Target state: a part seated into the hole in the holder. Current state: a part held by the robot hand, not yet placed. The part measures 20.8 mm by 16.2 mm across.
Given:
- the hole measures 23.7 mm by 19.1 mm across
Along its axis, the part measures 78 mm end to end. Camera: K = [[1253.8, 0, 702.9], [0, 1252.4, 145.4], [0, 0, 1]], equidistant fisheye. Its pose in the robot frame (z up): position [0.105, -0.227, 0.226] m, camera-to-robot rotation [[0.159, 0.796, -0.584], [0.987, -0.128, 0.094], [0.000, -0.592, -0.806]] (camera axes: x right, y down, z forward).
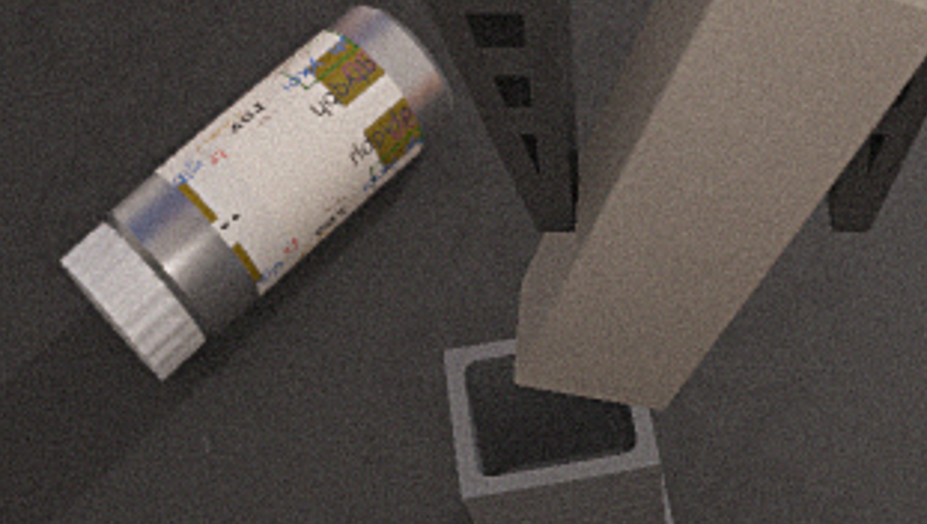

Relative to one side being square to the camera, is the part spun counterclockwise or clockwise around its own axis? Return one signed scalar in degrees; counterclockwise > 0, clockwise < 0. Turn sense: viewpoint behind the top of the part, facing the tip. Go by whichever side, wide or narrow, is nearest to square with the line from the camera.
24
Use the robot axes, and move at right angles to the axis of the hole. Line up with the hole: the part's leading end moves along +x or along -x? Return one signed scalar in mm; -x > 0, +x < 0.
1.0
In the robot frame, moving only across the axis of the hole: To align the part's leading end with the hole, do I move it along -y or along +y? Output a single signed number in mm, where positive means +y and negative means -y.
-7.8
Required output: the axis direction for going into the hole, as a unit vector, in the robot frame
[0.00, 0.00, -1.00]
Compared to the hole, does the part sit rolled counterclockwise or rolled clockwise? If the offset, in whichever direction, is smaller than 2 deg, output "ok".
clockwise
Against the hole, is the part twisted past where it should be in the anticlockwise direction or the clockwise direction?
clockwise
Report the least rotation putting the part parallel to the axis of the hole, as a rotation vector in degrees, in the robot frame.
[21, 0, 0]
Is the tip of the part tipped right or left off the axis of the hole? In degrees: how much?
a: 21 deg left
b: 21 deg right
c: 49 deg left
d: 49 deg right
a
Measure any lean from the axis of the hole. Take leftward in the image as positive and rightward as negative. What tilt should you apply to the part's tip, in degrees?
-21°
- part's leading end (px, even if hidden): [591, 347]
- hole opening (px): [548, 406]
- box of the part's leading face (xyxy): [518, 288, 659, 406]
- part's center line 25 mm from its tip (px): [651, 246]
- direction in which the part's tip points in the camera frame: [-0.35, 0.60, 0.72]
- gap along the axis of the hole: 18.9 mm
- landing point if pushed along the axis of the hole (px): [601, 405]
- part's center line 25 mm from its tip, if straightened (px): [575, 249]
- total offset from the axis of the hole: 7.8 mm
